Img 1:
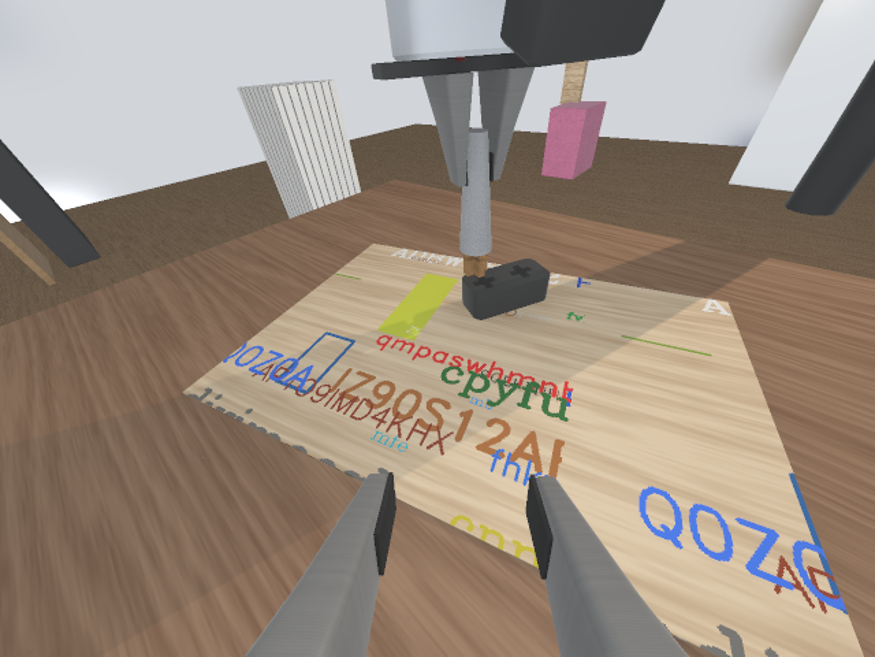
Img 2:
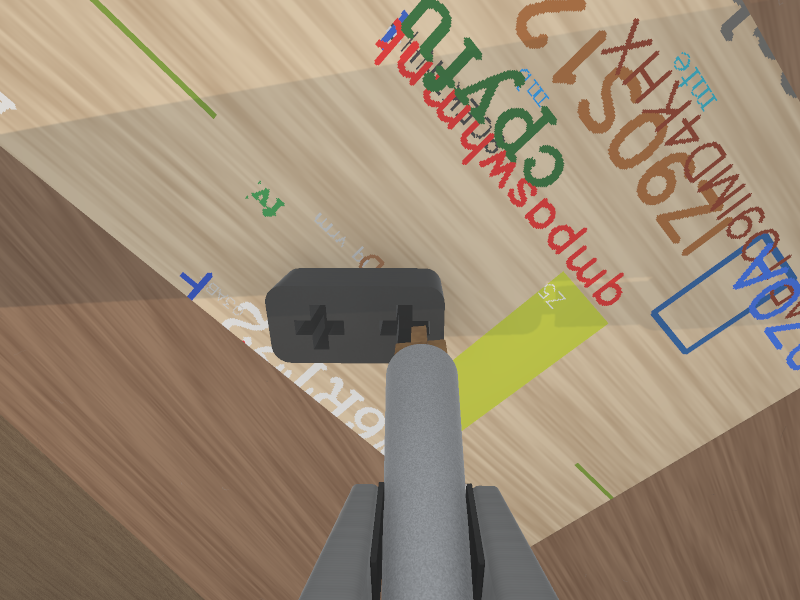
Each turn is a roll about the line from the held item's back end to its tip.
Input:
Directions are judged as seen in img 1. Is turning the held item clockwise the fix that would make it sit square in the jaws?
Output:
Yes
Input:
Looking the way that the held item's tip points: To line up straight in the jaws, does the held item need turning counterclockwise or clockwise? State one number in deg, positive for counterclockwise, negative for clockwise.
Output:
-6
